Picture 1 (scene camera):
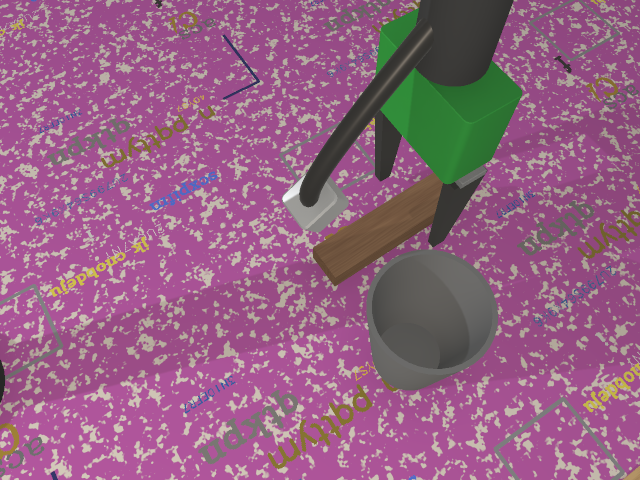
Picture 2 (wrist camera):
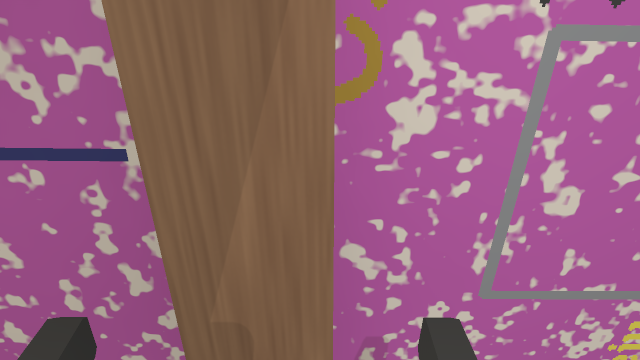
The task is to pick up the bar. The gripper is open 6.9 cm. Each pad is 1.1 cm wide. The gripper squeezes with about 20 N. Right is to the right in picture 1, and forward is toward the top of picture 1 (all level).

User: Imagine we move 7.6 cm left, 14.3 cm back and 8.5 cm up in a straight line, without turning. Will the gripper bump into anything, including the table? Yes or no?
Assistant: Yes
